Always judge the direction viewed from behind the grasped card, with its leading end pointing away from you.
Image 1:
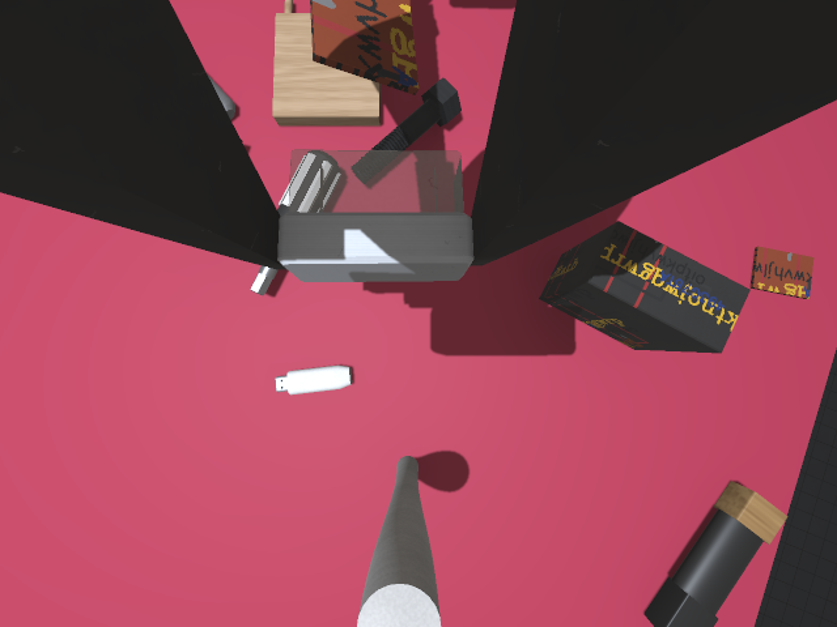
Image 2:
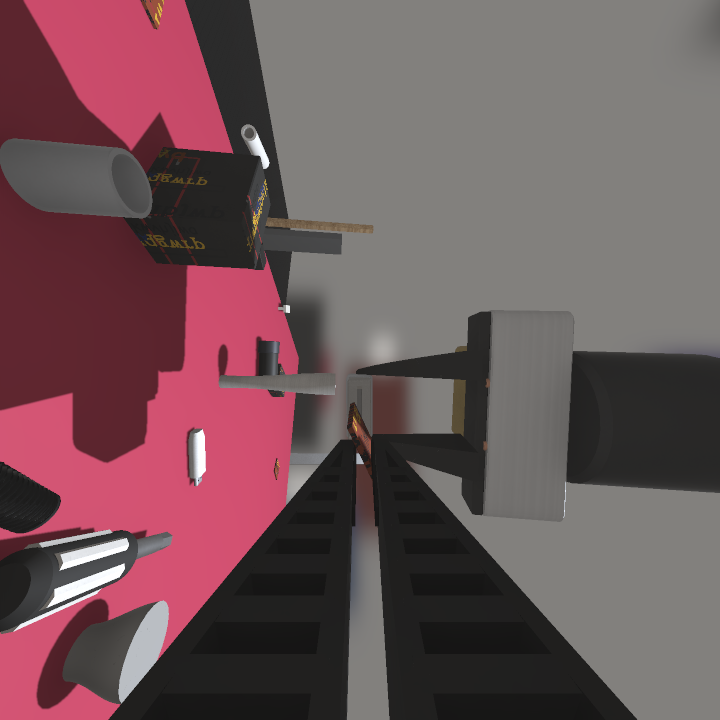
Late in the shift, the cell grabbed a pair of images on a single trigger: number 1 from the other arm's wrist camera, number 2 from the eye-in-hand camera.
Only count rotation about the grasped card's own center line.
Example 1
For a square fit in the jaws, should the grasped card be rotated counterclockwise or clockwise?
Clockwise
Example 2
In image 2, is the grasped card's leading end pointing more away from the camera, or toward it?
Away
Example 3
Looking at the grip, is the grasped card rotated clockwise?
No
